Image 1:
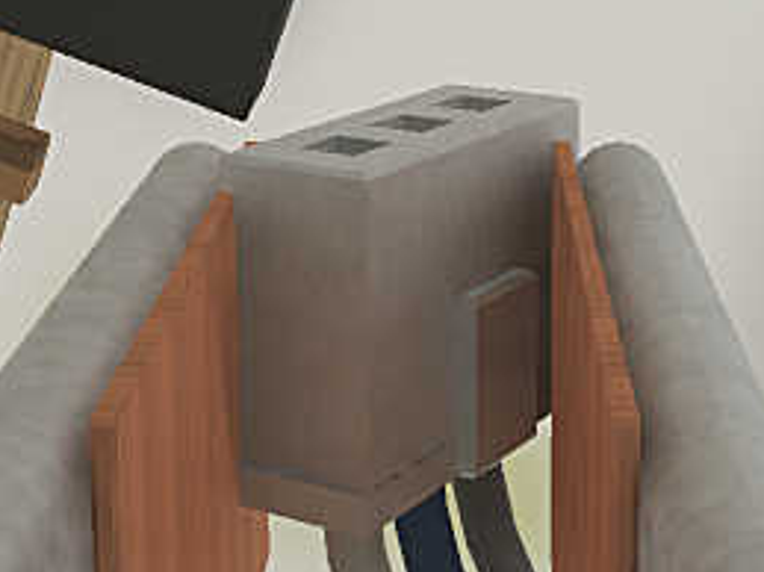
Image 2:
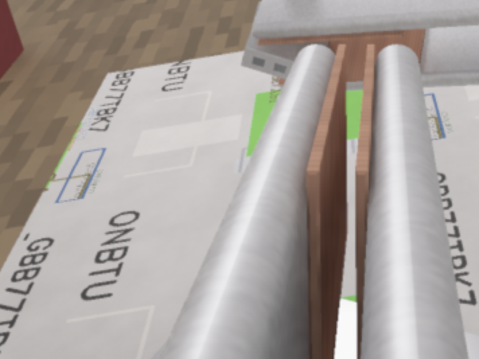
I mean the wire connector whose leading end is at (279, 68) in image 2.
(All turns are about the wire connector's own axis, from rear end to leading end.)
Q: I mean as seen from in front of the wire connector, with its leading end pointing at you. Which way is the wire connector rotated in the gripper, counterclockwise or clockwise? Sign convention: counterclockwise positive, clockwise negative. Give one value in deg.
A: -31

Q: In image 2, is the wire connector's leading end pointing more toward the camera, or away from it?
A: toward

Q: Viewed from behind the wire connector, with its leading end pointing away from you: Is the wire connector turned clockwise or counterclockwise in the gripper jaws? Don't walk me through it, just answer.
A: counterclockwise

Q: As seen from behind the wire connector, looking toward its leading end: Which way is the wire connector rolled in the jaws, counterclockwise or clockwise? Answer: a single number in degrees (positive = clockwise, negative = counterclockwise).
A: -31
